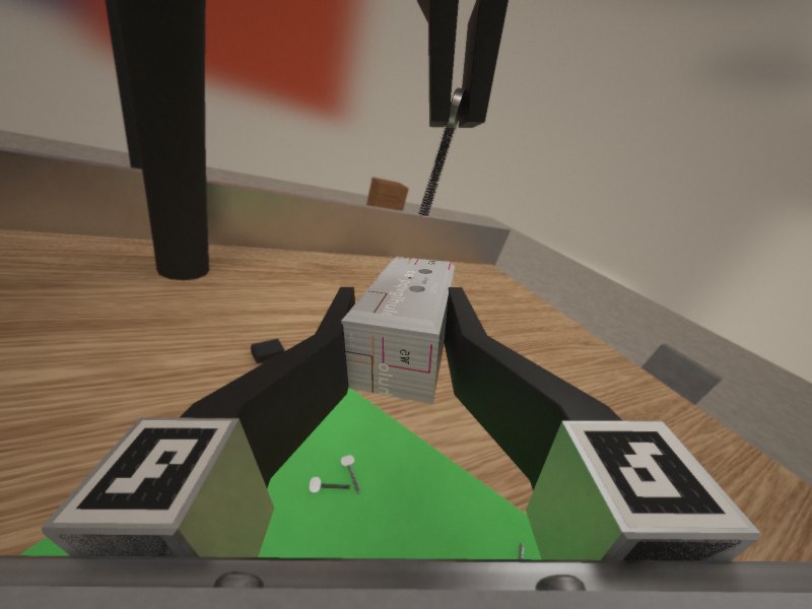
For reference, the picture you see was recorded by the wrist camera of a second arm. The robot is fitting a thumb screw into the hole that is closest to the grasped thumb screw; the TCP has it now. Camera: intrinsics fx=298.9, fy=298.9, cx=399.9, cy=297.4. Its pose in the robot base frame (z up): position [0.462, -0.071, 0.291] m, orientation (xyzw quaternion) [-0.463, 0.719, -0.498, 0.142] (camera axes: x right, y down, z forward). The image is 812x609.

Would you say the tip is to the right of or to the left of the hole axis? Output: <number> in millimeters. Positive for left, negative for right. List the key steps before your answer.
Tip at (423, 215), hole at (425, 271)
Gap along the axis ≈ 20.1 mm
Pushed straight in, it lands at (420, 271)
Its miss has a component of 5.2 px left
Scale that way ≈ 2.72 px/mm
Offset = 5.2 / 2.72 = 1.9 mm
=> 1.9

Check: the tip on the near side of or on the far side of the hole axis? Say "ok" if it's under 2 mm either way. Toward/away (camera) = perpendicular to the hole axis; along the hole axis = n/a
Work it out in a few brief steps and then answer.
Tip at (423, 215), hole at (425, 271)
Gap along the axis ≈ 20.1 mm
Pushed straight in, it lands at (420, 271)
Its miss has a component of 0.3 px to the near side
Scale that way ≈ 0.95 px/mm
Offset = 0.3 / 0.95 = 0.3 mm
=> ok

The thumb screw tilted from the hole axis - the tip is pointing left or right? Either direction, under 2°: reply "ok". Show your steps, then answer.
Tip at (423, 215)
30 mm back along its center line: (453, 115)
If it were straight, that would be at (428, 111)
The difference has a component of 25.5 px right
At about 3.41 px/mm, that's 25.5 / 3.41 = 7.5 mm
Its rear end leans asin(7.5 / 30) = 14° that way, so its tip points left
=> Left

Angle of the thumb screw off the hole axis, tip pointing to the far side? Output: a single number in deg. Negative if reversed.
1

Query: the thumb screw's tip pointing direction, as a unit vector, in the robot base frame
[-0.01, 0.02, -1.00]

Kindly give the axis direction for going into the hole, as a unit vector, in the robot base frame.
[-0.17, -0.17, -0.97]

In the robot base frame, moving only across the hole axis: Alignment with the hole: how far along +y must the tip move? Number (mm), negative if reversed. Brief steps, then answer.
Move right ≈ 1.9 mm, along [-0.60, -0.76, 0.24]
Move to the far side ≈ 0.3 mm, along [0.78, -0.63, -0.03]
y: 1.9 × -0.76 + 0.3 × -0.63 = -1.6 mm
=> -1.6
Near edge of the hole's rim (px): (425, 273)
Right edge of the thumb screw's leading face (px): (428, 217)
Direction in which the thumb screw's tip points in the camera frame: [-0.27, 0.85, 0.45]
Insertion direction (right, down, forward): [-0.02, 0.90, 0.43]
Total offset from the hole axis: 1.9 mm
